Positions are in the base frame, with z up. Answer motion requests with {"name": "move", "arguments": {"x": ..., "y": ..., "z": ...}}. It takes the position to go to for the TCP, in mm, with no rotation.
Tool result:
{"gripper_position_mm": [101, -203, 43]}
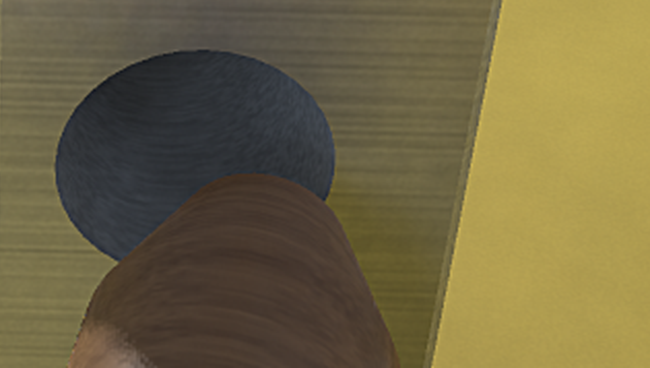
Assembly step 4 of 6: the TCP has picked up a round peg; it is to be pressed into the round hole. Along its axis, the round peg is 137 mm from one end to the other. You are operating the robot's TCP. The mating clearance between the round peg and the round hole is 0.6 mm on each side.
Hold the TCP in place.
{"name": "move", "arguments": {"x": 101, "y": -203, "z": 43}}
